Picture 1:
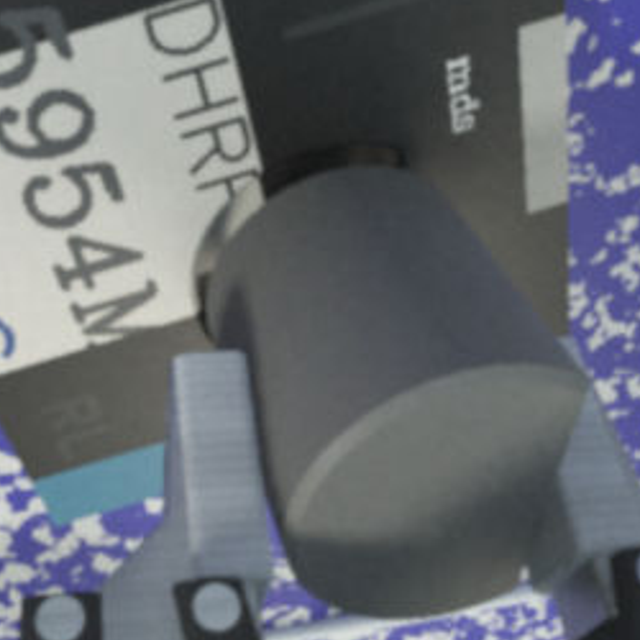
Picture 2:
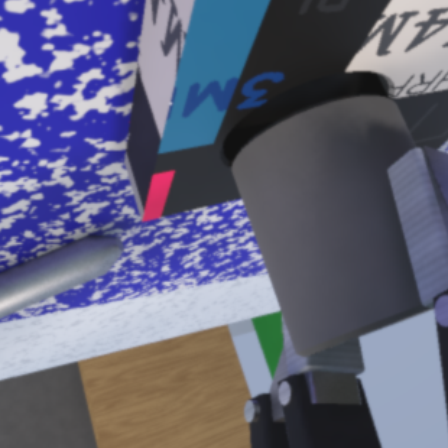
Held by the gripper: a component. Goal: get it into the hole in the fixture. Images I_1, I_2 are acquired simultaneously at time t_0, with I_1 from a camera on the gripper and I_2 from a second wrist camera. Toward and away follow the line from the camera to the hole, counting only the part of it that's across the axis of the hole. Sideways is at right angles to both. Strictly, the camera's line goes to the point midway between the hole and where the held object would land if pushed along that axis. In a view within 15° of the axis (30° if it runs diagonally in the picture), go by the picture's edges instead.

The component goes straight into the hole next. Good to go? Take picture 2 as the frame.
No. Twist the component 17 degrees counterclockwise, as seen from its back end. Then push it straight in.
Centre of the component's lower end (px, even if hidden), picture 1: (339, 284)
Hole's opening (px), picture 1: (333, 272)
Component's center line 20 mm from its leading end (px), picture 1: (387, 373)
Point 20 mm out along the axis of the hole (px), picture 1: (374, 359)
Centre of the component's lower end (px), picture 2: (313, 139)
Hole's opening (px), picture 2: (308, 127)
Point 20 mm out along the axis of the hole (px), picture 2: (342, 205)
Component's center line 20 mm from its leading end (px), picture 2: (346, 219)
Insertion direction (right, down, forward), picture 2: [-0.35, -0.87, 0.34]
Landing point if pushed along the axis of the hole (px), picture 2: (308, 127)
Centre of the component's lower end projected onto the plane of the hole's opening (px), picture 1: (333, 272)

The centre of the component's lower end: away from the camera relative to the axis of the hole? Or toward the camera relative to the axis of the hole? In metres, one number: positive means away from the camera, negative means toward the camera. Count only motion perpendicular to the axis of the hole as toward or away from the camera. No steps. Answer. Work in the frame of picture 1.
0.0001
